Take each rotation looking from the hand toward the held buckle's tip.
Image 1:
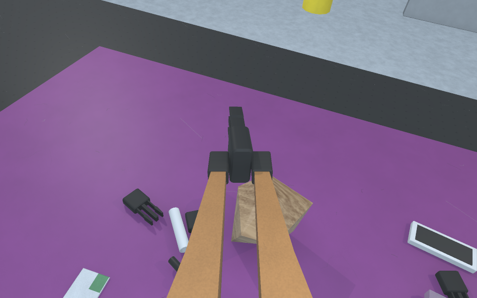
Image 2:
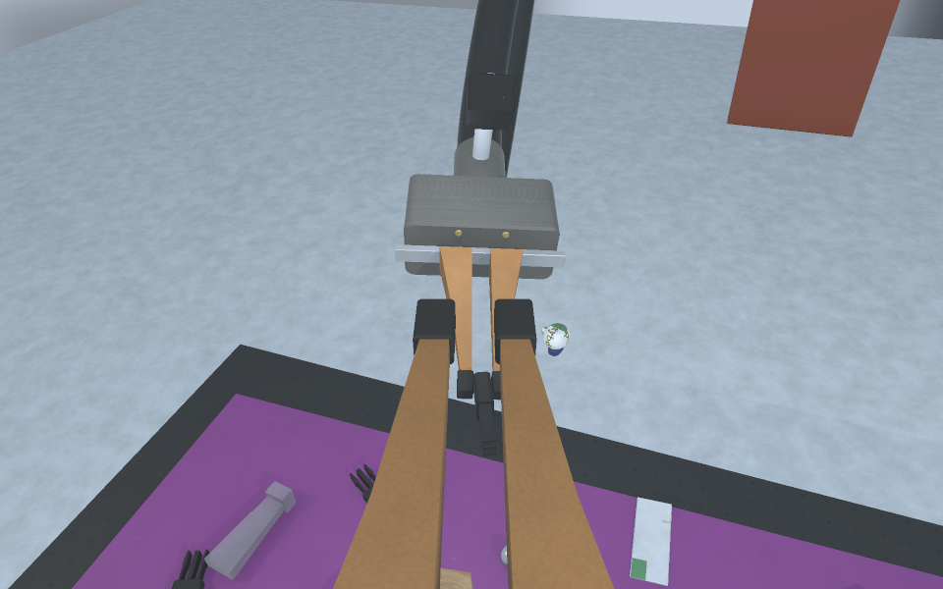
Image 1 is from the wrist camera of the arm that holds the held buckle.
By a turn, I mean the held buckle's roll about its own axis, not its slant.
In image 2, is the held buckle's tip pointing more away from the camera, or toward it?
toward
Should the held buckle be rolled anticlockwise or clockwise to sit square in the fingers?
anticlockwise
